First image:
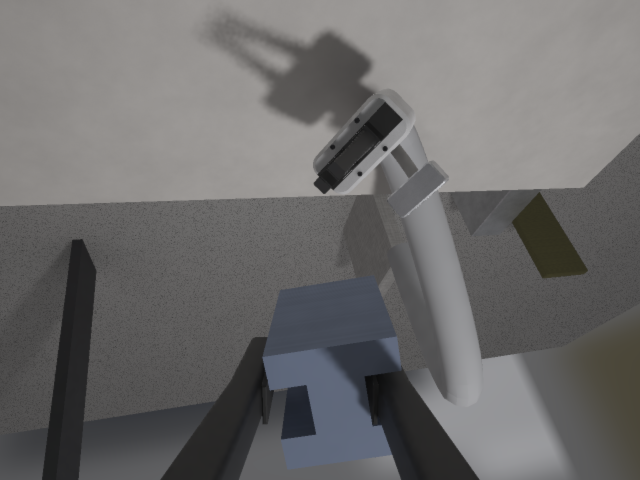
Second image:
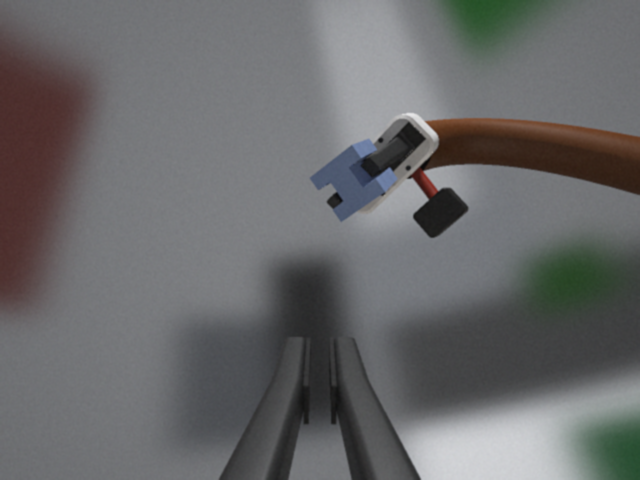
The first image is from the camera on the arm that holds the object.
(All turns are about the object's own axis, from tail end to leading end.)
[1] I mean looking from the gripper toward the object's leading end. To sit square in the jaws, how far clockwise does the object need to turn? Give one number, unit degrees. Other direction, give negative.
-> 10
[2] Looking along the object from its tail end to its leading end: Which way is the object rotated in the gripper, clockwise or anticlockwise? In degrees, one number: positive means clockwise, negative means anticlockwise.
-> -10
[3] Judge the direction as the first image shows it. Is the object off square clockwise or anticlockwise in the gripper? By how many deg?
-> Anticlockwise, 10°
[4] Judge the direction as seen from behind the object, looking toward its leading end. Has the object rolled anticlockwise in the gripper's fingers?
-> Yes
